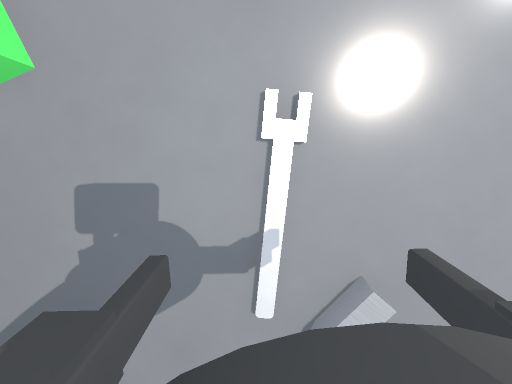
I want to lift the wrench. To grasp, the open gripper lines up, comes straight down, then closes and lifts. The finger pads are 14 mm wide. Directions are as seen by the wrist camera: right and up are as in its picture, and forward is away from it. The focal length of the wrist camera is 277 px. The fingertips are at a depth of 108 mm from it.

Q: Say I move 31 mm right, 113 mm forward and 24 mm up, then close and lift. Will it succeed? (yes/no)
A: yes

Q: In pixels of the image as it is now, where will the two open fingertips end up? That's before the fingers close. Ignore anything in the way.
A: (253, 201) and (368, 197)
